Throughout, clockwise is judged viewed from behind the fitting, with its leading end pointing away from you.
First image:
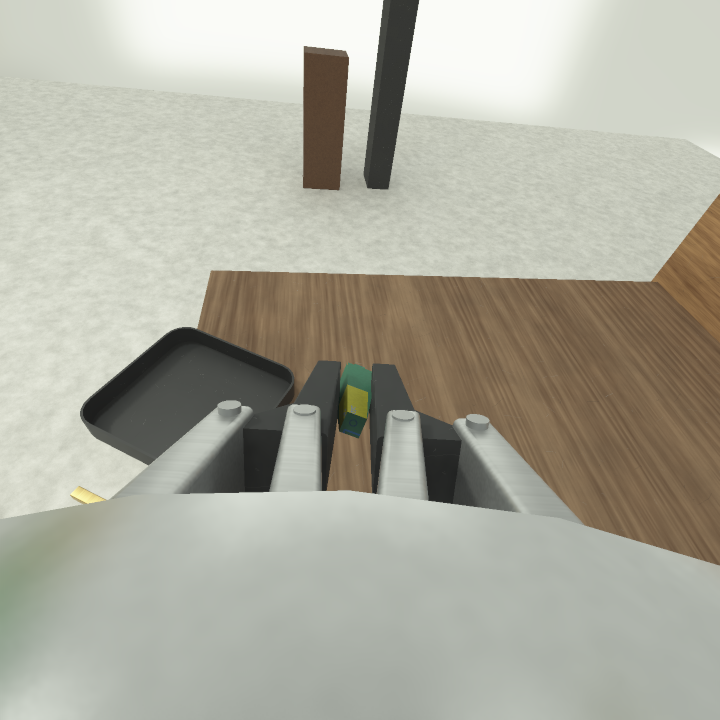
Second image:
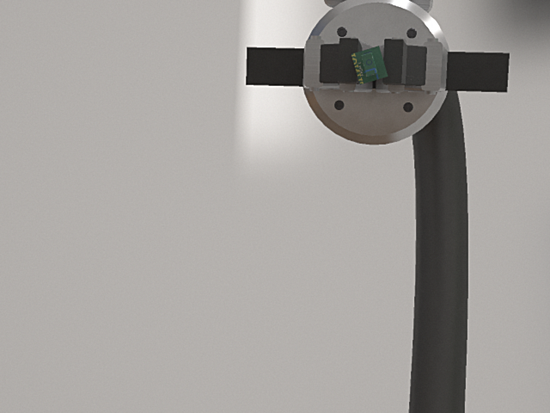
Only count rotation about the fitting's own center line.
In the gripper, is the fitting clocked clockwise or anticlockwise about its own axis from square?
clockwise
